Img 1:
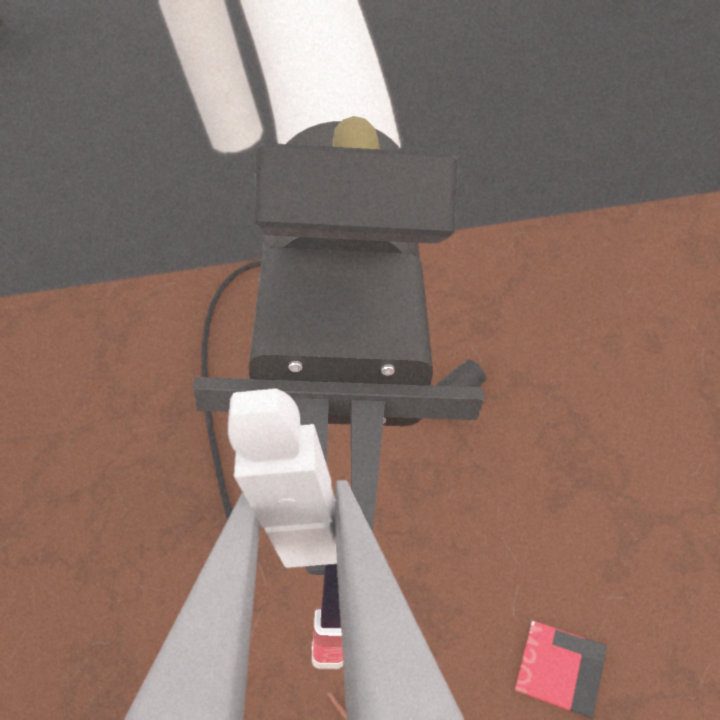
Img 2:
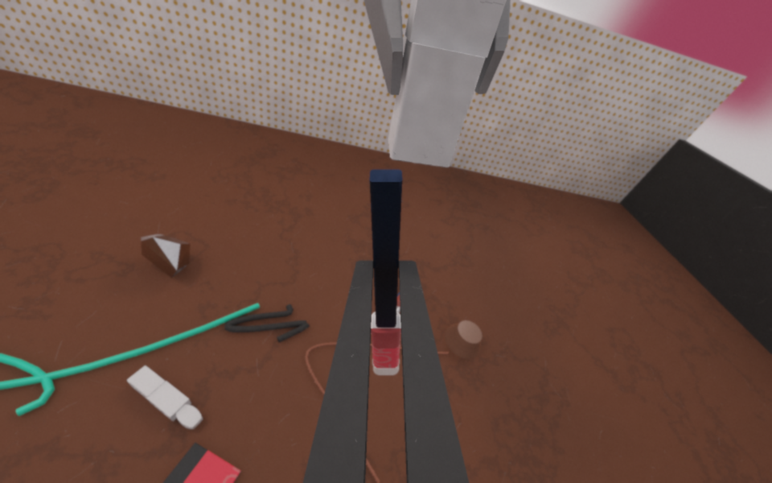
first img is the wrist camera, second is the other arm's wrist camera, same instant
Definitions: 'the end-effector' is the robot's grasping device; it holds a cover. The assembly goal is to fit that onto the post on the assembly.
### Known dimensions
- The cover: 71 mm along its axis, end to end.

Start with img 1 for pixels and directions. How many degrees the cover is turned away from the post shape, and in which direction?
2° counterclockwise

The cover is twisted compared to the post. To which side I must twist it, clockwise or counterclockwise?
Clockwise

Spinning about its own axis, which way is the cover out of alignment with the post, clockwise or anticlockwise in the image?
It's out anticlockwise.

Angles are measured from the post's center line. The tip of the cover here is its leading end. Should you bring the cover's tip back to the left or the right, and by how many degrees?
The left, 10°

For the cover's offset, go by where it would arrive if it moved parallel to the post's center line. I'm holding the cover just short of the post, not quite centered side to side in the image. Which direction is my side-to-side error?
Leftward.

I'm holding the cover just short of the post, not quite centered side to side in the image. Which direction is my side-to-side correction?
Rightward.

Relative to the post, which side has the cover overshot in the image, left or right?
Left

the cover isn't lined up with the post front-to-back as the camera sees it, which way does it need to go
back, away from the camera

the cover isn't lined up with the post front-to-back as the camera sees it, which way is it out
forward, toward the camera

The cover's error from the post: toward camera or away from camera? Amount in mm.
Toward camera, 5 mm.

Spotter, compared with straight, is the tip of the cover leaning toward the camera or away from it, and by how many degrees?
Away from the camera, 4°

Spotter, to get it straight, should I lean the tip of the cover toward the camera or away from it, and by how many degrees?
Toward the camera, 4°

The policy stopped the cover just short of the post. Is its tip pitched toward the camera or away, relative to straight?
Its tip is pitched away from the camera.
